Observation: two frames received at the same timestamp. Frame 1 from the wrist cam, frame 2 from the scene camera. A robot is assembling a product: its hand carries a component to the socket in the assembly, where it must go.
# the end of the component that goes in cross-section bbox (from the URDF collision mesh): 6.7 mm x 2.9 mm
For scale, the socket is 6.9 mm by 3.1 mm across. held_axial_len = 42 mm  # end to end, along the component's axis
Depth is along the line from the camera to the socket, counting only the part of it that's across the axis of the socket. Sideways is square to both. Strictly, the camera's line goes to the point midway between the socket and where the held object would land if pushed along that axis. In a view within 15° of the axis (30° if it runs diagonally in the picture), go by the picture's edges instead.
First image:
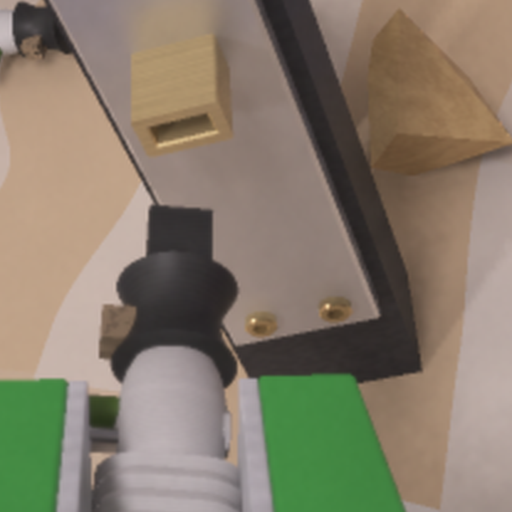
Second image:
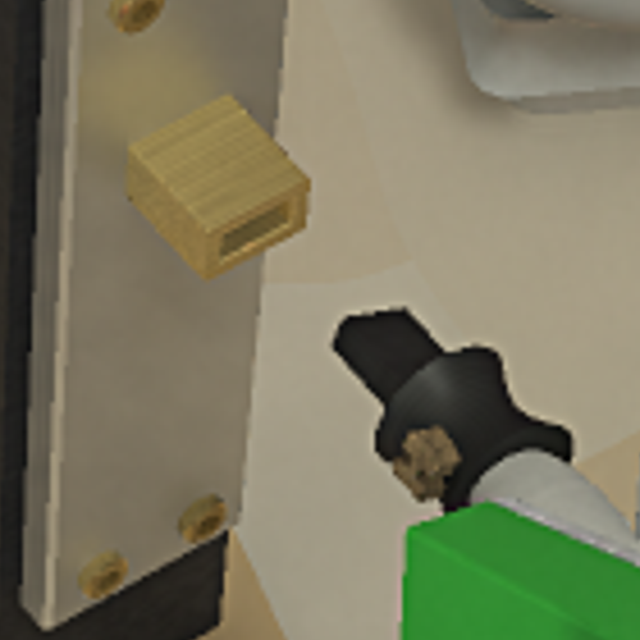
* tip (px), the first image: (180, 215)
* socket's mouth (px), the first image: (182, 130)
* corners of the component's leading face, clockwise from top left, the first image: (149, 203), (213, 208), (210, 226), (147, 221)
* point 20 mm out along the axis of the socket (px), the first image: (186, 273)
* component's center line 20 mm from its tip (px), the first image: (173, 374)
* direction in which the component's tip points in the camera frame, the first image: [0.05, -0.73, 0.68]
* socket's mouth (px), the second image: (257, 230)
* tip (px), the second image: (366, 325)
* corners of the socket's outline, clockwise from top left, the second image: (223, 236), (293, 199), (290, 224), (221, 261)
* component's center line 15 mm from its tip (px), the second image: (478, 449)
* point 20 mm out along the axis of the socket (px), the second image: (409, 393)
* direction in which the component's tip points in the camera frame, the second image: [-0.53, -0.67, 0.51]
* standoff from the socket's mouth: 14.0 mm
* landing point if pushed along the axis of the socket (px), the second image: (260, 211)
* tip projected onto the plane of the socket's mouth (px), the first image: (177, 117)
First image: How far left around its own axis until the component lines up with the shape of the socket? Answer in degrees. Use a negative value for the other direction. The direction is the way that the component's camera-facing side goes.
22.9
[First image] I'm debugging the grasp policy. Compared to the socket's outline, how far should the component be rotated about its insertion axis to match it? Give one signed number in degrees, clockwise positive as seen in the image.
-22.9°
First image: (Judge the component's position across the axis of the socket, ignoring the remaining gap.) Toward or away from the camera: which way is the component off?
Toward the camera
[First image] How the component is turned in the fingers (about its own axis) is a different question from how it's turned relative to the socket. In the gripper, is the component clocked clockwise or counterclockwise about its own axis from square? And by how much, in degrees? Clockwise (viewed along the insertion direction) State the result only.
clockwise, 4.7°
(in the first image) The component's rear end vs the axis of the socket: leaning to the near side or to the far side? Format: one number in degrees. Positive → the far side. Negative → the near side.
-1.5
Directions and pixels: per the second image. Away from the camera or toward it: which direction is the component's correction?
Away from the camera.
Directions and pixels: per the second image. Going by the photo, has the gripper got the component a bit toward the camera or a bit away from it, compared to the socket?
A bit toward the camera, 1.9 mm.
